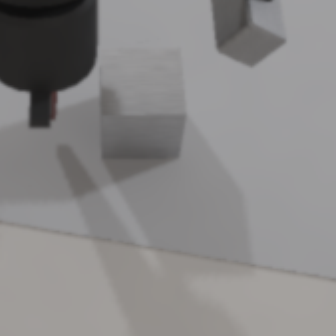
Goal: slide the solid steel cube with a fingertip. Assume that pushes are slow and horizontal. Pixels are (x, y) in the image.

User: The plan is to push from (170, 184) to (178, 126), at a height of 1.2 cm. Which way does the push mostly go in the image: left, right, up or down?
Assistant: up

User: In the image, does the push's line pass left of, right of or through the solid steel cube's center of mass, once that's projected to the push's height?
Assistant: Right of it

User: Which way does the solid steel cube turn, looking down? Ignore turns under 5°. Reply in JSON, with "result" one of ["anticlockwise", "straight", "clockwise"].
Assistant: {"result": "anticlockwise"}
